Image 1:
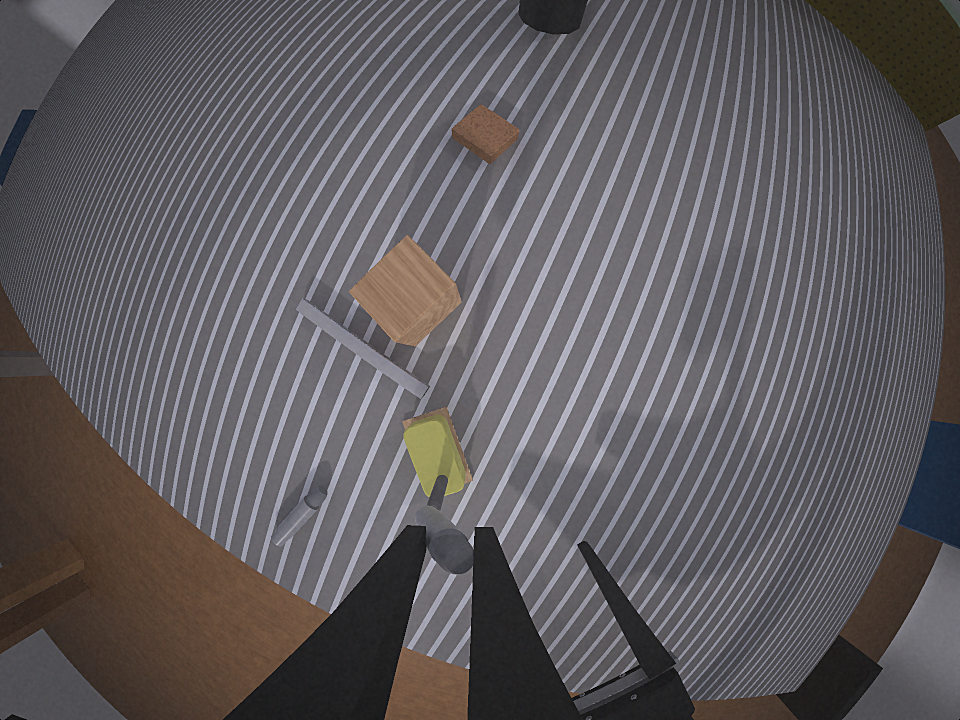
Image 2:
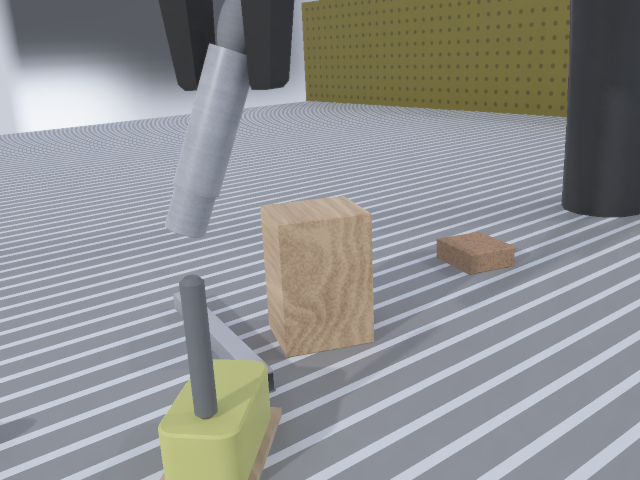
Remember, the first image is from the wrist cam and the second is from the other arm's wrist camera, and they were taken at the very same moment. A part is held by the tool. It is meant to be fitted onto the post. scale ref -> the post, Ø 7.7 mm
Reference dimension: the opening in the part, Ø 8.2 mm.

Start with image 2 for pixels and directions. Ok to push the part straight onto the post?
Not yet. Swing the part's tail end 20° to the left, pivoting on its leading end. Shift the part 1 mm toward the viewer. Then push it straight on.
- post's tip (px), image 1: (433, 508)
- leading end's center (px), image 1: (427, 517)
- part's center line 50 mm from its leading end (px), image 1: (446, 544)
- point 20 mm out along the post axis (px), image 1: (428, 524)
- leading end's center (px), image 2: (185, 230)
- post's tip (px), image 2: (191, 277)
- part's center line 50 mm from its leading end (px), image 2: (229, 67)
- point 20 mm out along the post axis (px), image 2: (184, 214)
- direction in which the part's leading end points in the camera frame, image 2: [-0.30, 0.93, 0.22]
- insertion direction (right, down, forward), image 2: [0.05, 0.95, 0.30]
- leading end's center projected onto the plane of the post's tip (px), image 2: (190, 275)
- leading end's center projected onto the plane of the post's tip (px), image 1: (431, 506)
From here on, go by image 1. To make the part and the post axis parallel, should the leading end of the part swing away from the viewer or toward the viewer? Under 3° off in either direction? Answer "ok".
toward
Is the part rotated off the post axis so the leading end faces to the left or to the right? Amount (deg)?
left, 11°
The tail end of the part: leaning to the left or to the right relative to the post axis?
right
